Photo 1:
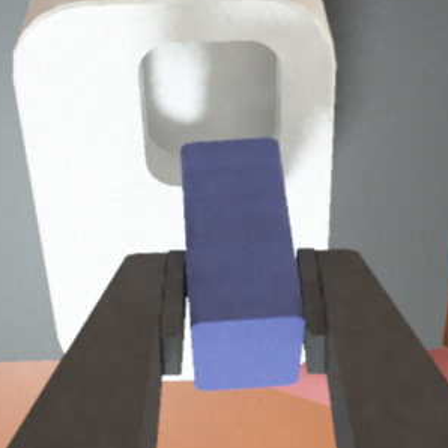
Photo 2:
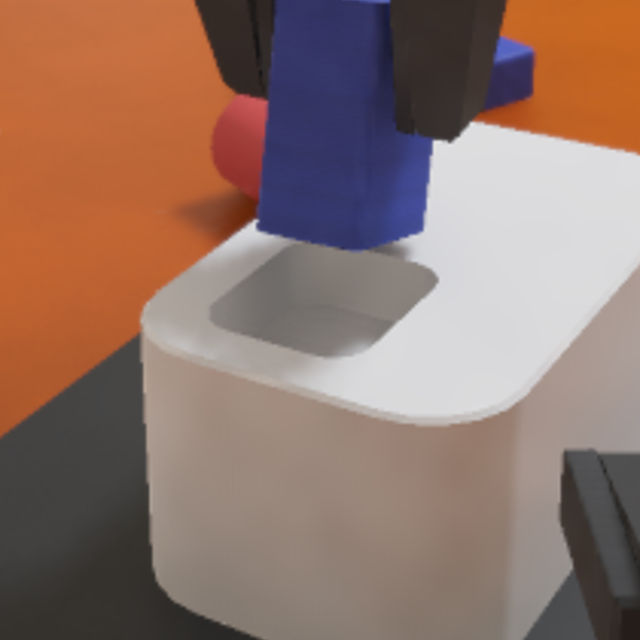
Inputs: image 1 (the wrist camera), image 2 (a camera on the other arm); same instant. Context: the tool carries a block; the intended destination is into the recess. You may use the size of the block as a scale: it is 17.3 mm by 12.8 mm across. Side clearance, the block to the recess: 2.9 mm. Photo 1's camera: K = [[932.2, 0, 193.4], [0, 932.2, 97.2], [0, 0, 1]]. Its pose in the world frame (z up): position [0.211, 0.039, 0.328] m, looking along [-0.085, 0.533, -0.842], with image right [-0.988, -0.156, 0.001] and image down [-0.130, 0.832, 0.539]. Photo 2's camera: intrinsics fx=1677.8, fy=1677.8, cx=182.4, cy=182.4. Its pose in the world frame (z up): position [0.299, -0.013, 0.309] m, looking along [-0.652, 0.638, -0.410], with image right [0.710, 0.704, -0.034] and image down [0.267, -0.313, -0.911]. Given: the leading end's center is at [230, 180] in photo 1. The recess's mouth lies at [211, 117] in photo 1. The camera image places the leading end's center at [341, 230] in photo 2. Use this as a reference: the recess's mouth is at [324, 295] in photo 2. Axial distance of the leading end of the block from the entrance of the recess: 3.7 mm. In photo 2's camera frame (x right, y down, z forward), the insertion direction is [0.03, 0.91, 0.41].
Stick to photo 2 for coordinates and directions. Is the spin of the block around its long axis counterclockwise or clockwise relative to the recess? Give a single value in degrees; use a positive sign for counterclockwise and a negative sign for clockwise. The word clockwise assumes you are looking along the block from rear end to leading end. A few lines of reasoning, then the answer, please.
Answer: Across its leading end, its midline runs from [290, 220] to [394, 241]
Matched to the recess, that would run from [290, 220] to [394, 241]
So it's rolled about 0°
=> 0
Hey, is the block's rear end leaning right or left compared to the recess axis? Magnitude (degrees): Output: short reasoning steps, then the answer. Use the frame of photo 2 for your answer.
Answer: Leading end at [341, 230]
20 mm back along its center line: [359, 47]
If it were straight, that would be at [342, 57]
The difference has a component of 17.6 px right
At about 9.57 px/mm, that's 17.6 / 9.57 = 1.8 mm
Its rear end leans asin(1.8 / 20) = 5° that way, so its leading end points left
=> Right, 5°
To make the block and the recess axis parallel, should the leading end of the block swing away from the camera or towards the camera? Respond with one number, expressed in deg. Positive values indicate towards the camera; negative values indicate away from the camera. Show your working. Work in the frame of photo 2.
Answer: If it were straight, the block would be seen about 64° from end-on
It's seen about 79° from end-on
Its rear end leans 79 - 64 = 15° away from the camera, so its leading end points towards the camera
=> -15
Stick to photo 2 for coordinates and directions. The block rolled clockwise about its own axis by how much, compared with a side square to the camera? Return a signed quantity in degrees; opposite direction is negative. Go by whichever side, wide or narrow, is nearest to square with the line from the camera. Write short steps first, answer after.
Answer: Across its leading end, its midline runs from [290, 220] to [394, 241]
Square to the camera, that would run from [282, 225] to [400, 236]
So it's rolled about 27° clockwise
=> 27
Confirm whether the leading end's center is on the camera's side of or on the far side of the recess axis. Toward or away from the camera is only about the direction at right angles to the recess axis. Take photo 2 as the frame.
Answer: Far side
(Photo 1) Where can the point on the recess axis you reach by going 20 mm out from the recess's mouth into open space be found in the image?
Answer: [213, 214]
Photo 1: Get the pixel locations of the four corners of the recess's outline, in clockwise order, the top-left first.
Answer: [134, 44], [281, 38], [280, 183], [147, 188]
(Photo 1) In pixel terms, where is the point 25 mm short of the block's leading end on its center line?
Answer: [246, 351]
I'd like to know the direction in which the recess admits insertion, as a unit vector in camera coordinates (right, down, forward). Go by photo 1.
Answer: [0.00, -0.54, 0.84]
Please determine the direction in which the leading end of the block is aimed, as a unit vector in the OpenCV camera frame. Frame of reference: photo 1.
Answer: [-0.05, -0.74, 0.67]
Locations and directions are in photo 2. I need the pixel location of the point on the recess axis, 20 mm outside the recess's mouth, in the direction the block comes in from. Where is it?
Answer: [324, 119]
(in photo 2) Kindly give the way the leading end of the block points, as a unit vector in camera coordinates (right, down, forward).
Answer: [-0.08, 0.98, 0.18]
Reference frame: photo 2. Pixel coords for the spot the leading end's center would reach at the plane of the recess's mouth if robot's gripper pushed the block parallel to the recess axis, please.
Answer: [341, 261]
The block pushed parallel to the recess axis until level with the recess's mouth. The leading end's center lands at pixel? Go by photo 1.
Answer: [229, 163]
